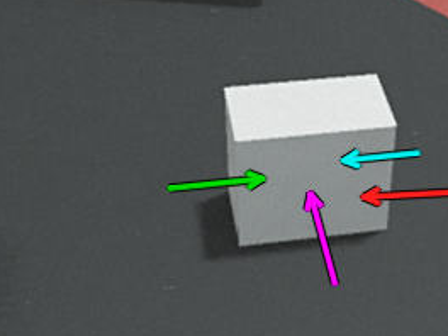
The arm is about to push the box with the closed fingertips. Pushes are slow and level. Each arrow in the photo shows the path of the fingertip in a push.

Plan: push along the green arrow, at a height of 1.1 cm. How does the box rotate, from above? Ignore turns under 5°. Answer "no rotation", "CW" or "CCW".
CW
